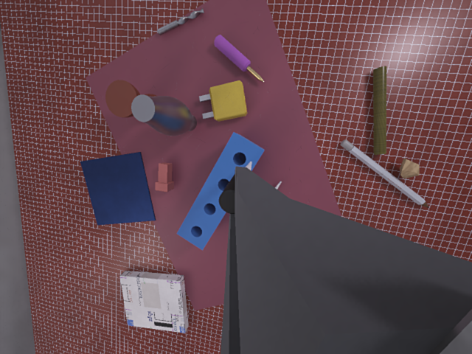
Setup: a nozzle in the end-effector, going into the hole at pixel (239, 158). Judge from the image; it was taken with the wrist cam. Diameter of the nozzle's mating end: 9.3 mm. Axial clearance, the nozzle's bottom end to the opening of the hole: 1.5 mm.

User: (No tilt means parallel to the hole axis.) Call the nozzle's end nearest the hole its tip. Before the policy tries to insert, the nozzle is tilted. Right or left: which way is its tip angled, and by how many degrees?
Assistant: Right, 2.5 degrees
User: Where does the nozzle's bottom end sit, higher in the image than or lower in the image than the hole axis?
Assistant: lower
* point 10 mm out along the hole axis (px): [238, 159]
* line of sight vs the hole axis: 8.8°
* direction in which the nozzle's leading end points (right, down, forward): [0.20, -0.32, 0.93]
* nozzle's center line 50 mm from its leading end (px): [243, 177]
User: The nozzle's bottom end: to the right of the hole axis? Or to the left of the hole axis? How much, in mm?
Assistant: right, 12.6 mm
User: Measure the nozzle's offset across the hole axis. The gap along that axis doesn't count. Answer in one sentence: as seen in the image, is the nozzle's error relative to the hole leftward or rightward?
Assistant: Its error is rightward.
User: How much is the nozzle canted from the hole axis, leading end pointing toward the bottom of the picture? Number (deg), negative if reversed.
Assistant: -9.0
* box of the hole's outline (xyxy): [233, 152, 246, 165]
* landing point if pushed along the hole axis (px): [251, 162]
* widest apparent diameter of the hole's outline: 13 px
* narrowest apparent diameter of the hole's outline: 13 px
